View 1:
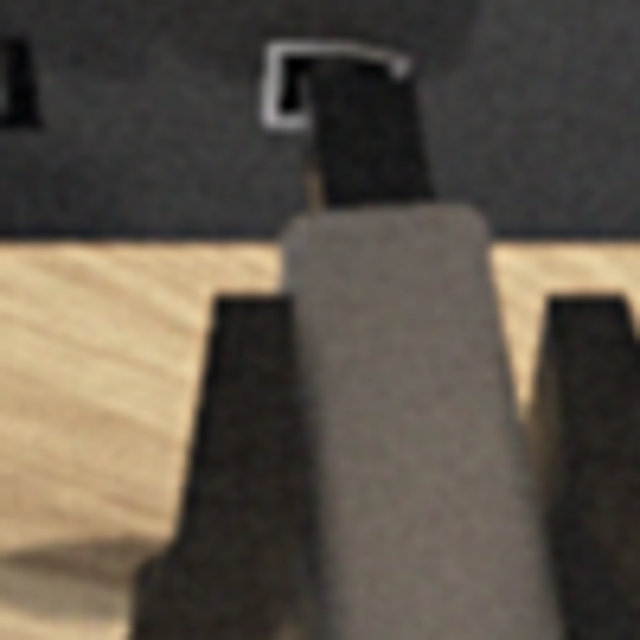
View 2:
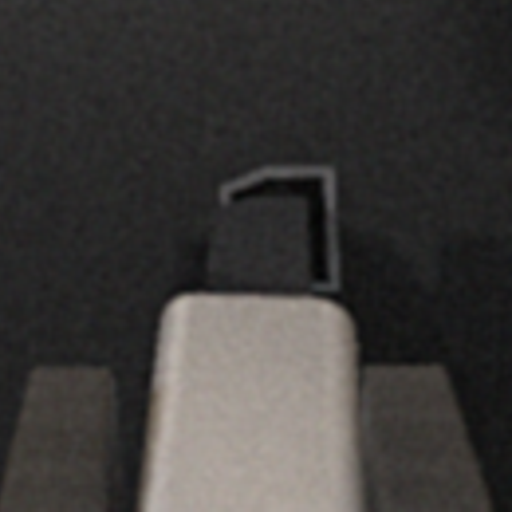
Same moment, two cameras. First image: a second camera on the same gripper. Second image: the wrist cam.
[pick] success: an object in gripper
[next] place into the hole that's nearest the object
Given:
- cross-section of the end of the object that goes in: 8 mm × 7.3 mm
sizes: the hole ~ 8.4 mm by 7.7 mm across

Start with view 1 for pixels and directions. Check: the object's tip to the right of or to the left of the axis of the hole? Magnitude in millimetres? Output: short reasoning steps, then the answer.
Tip at [357, 107], hole at [334, 85]
Gap along the axis ≈ 1.7 mm
Pushed straight in, it lands at [356, 85]
Its miss has a component of 21.9 px right
Scale that way ≈ 14.87 px/mm
Offset = 21.9 / 14.87 = 1.5 mm
Final answer: 1.5 mm right
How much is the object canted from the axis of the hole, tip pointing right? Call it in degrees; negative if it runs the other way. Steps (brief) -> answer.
Tip at [357, 107]
30 mm back along its center line: [415, 503]
If it were straight, that would be at [372, 533]
The difference has a component of 43.1 px right
At about 16.89 px/mm, that's 43.1 / 16.89 = 2.6 mm
Its tail end leans asin(2.6 / 30) = 5° that way, so its tip points left
Final answer: -5
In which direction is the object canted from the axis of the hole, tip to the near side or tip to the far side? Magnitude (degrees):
8° to the far side
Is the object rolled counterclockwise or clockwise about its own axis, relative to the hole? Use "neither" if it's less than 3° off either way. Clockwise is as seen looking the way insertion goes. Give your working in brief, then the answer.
Across its tip, its midline runs from [302, 110] to [411, 104]
Matched to the hole, that would run from [302, 110] to [411, 104]
So it's rolled about 0°
Final answer: neither
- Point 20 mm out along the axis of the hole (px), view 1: [342, 356]
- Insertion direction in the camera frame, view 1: [0.00, -0.91, 0.42]
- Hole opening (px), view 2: [279, 229]
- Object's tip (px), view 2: [261, 242]
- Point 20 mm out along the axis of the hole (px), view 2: [300, 395]
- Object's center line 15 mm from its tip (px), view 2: [258, 395]
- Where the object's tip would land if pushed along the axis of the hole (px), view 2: [260, 230]
